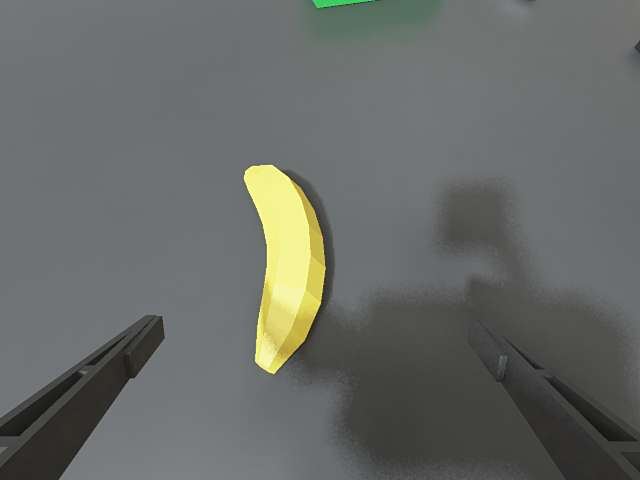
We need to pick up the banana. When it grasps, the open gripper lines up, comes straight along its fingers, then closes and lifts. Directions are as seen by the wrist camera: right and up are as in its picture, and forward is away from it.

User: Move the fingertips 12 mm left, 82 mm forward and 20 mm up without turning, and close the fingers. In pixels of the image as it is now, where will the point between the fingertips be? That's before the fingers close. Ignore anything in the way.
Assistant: (295, 253)

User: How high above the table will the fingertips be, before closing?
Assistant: 11 mm

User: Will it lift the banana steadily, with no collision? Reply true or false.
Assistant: true

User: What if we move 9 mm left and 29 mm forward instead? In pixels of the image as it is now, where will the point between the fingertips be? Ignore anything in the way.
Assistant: (293, 310)
